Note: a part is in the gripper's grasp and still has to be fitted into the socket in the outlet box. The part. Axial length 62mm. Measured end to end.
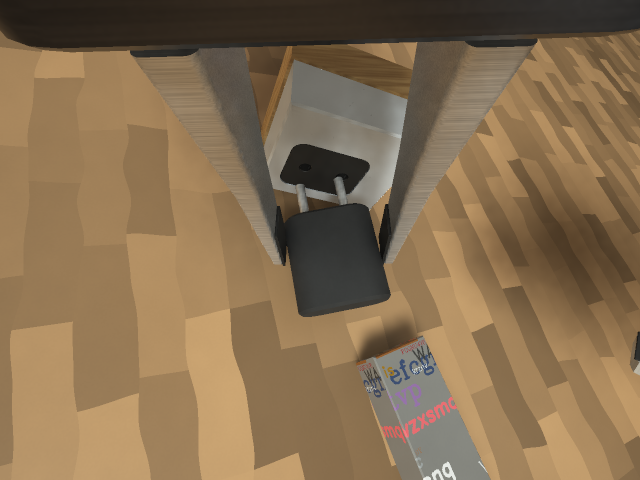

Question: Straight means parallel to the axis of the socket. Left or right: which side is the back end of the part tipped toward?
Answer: Right
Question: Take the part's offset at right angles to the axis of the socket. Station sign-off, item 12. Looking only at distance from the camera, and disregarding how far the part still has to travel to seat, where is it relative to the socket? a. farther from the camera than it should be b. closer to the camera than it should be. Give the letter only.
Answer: a
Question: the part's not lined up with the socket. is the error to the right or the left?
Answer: to the left
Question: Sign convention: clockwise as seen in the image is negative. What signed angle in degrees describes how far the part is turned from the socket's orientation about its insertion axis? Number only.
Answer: 23.0
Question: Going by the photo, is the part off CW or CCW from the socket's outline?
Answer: It's off 23.0° CCW.
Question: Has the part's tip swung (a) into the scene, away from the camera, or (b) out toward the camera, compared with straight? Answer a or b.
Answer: b
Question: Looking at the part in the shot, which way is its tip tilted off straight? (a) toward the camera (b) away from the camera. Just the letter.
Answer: a
